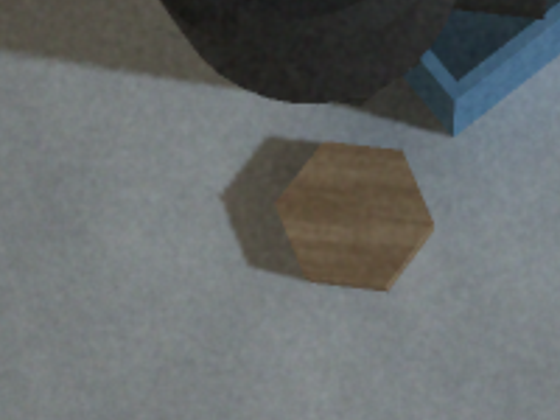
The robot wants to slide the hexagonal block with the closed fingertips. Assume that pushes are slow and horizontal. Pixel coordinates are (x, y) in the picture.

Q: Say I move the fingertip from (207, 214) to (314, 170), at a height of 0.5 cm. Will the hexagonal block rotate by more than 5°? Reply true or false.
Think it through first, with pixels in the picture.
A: In the picture, it goes mostly right.
The center of mass is at (356, 217).
The push's line passes above the center of mass.
Pushing right, above the center of mass, turns it clockwise.
Answer: true
